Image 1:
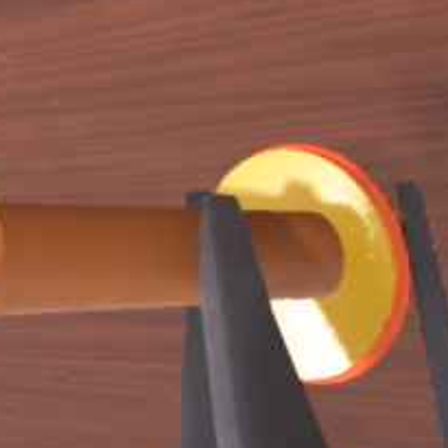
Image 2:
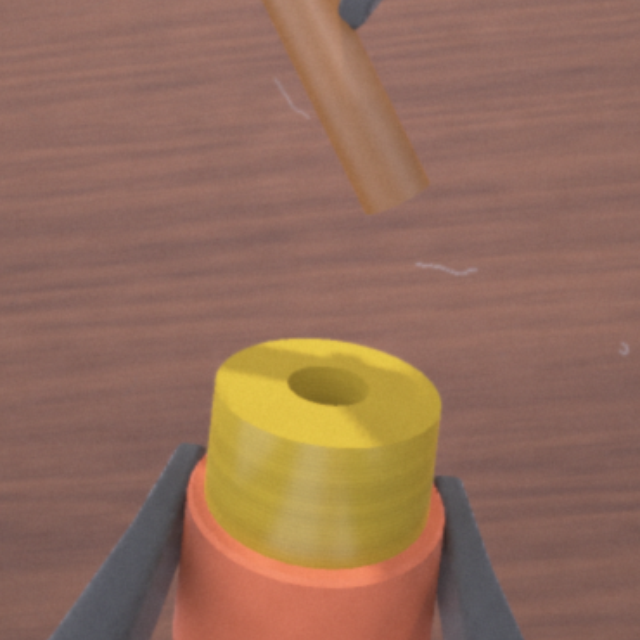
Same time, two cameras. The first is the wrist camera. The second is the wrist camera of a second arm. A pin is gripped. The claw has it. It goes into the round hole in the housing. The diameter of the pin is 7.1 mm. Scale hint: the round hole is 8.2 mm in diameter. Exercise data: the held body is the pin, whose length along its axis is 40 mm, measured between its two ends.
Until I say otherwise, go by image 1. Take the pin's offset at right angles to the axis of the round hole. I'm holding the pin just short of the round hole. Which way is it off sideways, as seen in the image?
Right.

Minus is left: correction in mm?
-5 mm
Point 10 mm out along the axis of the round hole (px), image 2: (339, 284)
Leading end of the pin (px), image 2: (397, 197)
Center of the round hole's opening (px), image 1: (293, 257)
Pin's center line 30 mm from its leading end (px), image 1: (76, 256)
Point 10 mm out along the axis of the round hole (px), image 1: (280, 259)

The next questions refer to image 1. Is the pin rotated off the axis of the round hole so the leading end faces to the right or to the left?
Right

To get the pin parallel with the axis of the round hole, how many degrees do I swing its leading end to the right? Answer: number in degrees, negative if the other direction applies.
-32
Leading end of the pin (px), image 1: (314, 253)
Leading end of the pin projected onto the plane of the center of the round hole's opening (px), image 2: (375, 388)
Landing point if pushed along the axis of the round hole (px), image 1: (333, 251)
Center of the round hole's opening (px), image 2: (328, 385)
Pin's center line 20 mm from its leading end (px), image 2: (309, 15)

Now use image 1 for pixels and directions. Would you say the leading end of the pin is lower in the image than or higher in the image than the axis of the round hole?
Higher

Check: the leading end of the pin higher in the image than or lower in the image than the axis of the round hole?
Higher
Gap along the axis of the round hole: 19 mm
